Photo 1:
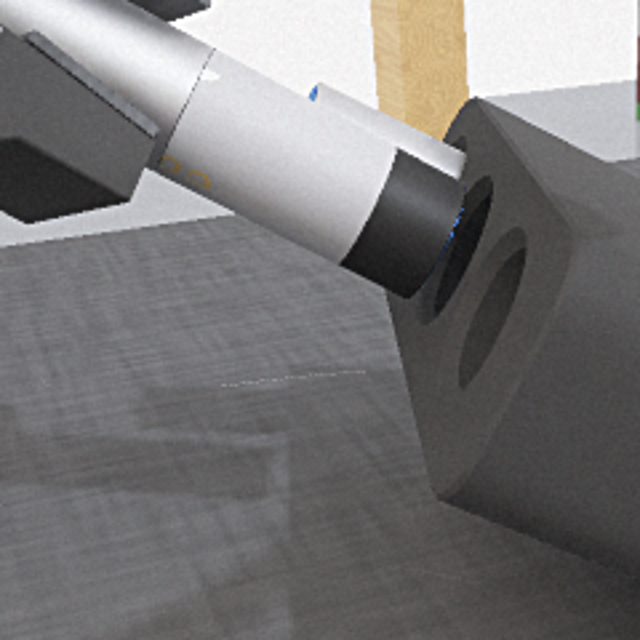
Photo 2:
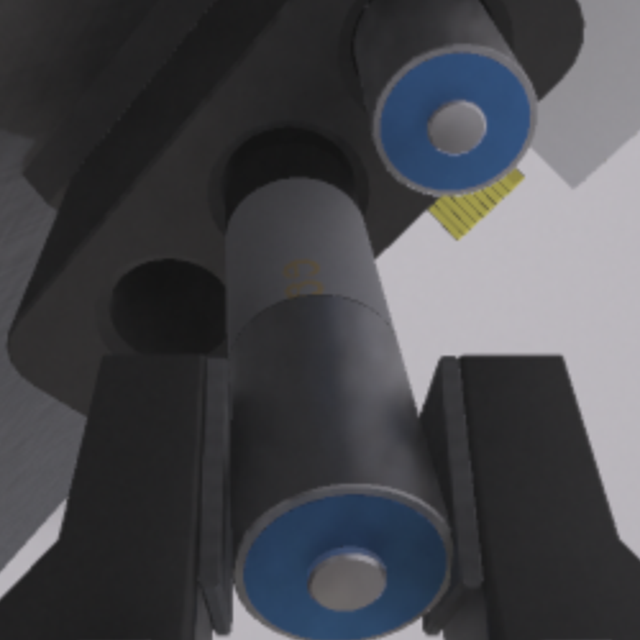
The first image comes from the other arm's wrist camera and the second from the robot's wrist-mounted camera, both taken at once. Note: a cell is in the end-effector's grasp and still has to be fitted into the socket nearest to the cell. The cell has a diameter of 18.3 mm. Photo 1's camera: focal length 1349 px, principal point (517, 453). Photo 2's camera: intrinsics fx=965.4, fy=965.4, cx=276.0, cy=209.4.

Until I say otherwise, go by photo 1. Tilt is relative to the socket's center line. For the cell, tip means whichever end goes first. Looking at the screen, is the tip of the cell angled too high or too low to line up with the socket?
Too low

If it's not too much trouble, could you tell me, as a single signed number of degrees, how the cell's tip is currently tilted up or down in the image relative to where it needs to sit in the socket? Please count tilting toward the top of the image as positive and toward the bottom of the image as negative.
-2°

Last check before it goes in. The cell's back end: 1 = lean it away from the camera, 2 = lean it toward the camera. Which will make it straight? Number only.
2

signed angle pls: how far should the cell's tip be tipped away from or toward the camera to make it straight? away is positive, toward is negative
+2°
